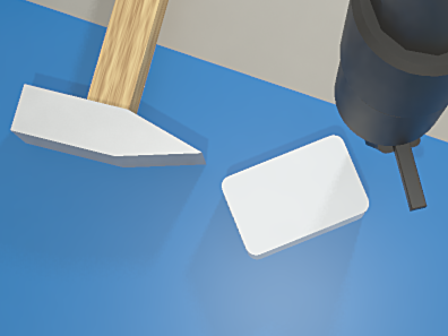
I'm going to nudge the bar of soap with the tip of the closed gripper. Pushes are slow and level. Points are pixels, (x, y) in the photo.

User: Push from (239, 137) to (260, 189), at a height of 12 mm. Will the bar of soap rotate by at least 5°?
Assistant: Yes.
